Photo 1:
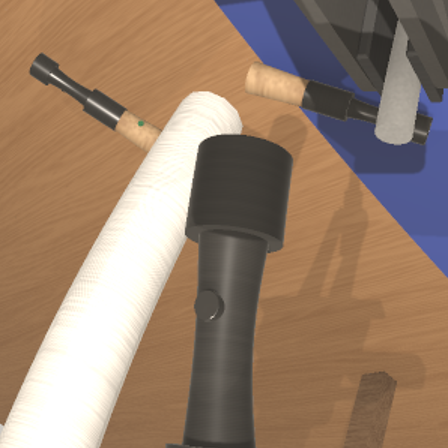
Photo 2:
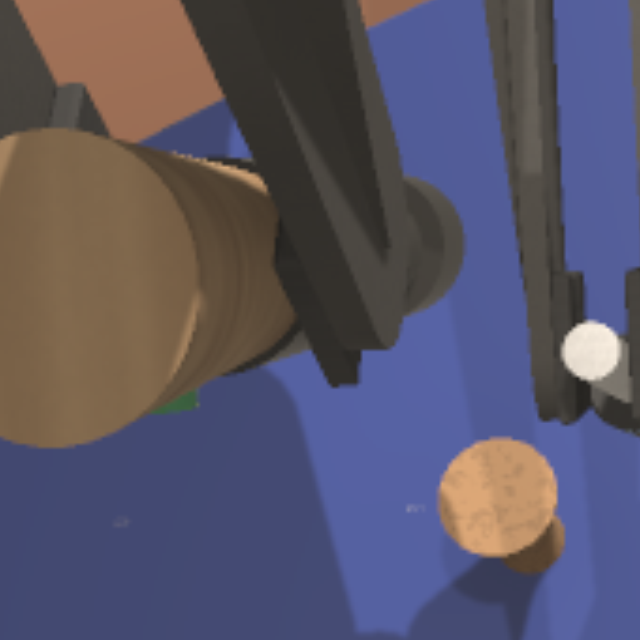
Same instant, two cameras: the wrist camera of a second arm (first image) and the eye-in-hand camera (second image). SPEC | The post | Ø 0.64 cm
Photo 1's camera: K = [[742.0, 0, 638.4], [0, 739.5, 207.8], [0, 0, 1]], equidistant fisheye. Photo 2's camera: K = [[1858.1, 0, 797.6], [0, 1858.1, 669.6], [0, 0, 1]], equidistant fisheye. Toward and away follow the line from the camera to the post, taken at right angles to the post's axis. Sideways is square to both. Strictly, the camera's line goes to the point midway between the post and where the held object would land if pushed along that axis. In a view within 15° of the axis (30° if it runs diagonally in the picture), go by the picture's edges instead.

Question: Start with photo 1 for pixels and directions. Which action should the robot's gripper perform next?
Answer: Swing the gripped part's tail end 5 deg to the left and 7 deg nearer to the camera, pivoting on its leading end. Shift the gripped part 2.3 cm to the right and 0.1 cm further from the camera. Then push it straight on.
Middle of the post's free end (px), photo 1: (393, 134)
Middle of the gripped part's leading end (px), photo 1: (245, 153)
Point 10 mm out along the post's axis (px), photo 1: (384, 187)
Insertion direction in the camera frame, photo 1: [-0.02, -0.89, 0.46]
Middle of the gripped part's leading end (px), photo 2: (395, 245)
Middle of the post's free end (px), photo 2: (591, 350)
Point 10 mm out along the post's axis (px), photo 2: (580, 343)
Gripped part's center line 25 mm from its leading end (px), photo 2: (344, 251)
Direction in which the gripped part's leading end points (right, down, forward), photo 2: [-0.02, -0.24, 0.97]
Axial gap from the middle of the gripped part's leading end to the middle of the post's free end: 1.0 cm
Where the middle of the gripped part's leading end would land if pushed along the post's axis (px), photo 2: (414, 257)
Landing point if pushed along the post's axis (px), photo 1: (261, 98)
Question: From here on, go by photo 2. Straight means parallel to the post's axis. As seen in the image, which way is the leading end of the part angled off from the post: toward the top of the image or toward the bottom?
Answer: top
